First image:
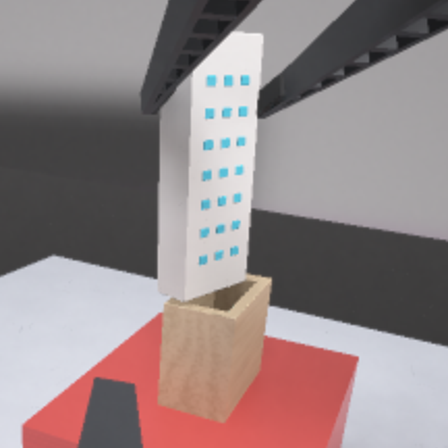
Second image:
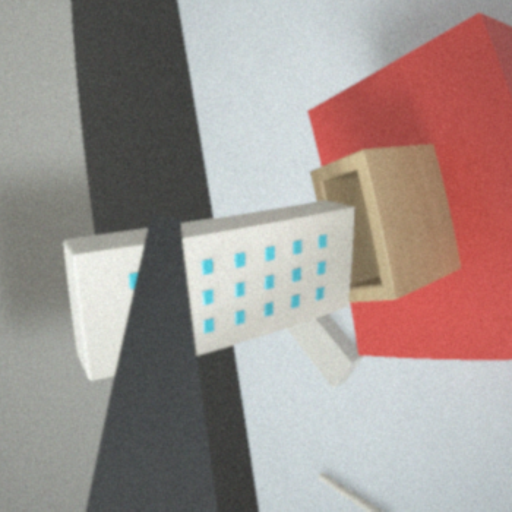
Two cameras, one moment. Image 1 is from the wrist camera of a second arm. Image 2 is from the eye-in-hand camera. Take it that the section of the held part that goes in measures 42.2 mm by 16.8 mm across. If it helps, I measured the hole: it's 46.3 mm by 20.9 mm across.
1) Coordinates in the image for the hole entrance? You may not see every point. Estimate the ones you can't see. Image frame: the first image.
(221, 289)

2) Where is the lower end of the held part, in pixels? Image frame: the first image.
(202, 287)

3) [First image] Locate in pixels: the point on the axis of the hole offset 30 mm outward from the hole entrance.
(227, 227)

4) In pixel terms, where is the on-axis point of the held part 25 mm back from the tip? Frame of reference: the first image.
(205, 234)

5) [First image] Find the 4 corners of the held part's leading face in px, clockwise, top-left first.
(159, 292), (218, 273), (243, 281), (184, 302)

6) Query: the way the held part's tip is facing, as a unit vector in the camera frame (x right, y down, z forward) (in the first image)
[-0.01, 0.92, 0.38]

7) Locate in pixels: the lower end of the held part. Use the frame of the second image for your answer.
(338, 253)

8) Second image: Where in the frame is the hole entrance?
(350, 231)

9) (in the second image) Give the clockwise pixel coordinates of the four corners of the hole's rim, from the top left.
(321, 181), (355, 169), (380, 285), (343, 288)

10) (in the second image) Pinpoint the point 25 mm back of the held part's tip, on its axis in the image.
(290, 265)

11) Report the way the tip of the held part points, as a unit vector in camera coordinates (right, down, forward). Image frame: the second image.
[0.90, -0.09, 0.43]

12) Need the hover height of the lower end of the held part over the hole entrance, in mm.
2.6

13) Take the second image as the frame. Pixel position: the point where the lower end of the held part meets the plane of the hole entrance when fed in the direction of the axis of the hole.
(342, 252)

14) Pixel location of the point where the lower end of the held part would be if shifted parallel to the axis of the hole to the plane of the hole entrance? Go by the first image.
(202, 292)

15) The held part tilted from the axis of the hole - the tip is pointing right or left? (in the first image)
right

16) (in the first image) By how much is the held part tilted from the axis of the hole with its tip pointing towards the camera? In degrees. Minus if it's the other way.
1

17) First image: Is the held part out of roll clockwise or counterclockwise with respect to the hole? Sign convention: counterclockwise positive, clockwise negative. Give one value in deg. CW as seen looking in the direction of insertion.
-21

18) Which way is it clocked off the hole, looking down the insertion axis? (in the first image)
Clockwise

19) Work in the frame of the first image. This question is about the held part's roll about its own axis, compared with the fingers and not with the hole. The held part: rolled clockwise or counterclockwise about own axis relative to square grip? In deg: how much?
26° counterclockwise

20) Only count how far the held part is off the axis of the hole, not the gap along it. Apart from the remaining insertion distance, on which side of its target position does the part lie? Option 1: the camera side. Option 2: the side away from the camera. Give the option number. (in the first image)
1

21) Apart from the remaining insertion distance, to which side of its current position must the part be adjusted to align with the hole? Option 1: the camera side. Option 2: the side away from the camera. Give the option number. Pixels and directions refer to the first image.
2

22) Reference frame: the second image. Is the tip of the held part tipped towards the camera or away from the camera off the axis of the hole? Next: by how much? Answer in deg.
2° towards

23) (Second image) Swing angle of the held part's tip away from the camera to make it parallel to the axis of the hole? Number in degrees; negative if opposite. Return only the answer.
2
